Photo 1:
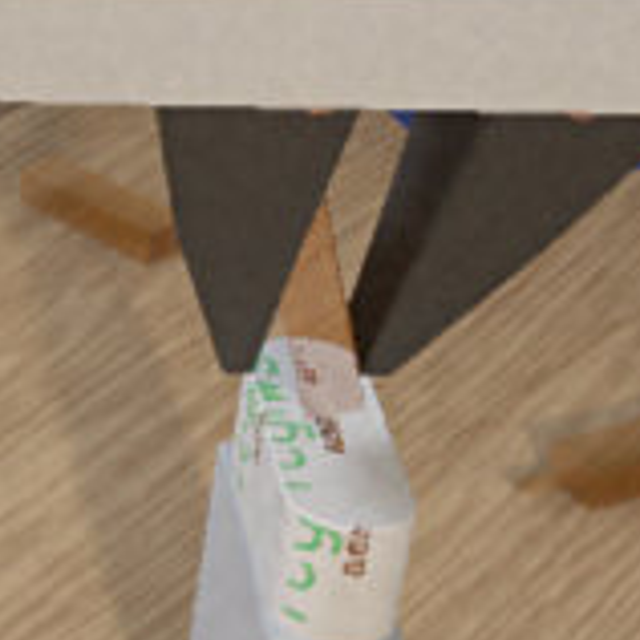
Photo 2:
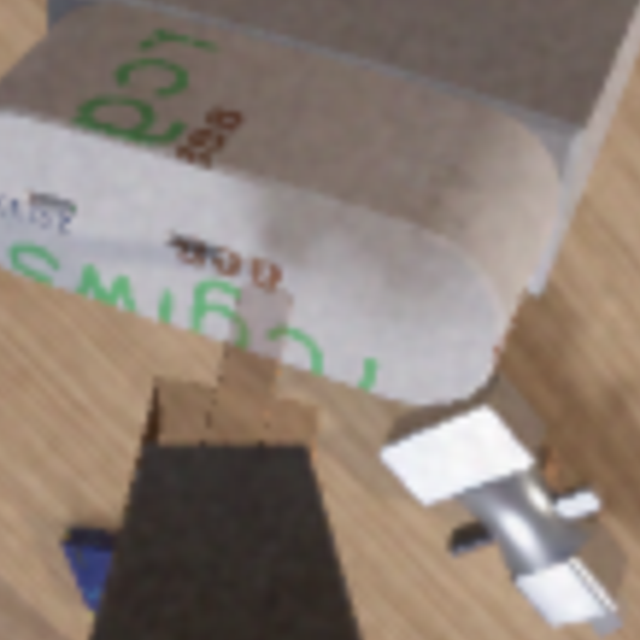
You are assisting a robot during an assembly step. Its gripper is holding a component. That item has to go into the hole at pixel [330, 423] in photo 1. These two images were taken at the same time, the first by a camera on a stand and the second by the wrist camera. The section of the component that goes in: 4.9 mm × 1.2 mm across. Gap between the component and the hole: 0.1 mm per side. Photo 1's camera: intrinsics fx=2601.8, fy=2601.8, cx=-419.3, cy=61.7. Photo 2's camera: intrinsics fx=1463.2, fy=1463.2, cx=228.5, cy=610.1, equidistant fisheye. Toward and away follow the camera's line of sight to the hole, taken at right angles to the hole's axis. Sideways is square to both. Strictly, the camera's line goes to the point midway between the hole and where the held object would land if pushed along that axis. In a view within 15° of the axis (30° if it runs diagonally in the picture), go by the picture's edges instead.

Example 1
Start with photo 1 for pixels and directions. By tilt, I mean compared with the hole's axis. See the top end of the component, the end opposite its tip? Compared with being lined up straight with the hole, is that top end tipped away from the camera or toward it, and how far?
Toward the camera, 16 degrees.
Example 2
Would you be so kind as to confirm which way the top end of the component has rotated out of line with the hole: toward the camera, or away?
Toward
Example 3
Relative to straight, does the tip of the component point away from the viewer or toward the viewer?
away
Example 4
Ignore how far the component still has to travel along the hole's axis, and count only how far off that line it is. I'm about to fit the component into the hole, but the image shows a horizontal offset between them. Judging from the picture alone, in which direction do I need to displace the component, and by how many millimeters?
Left, 1.9 mm.
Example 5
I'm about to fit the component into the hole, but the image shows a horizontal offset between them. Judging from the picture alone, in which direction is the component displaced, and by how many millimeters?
Right, 1.9 mm.
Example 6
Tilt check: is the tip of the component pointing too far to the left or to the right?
right
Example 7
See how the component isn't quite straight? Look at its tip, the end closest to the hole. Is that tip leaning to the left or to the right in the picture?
Right
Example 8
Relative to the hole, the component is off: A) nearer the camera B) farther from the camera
A
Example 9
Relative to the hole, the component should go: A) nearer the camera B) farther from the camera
B
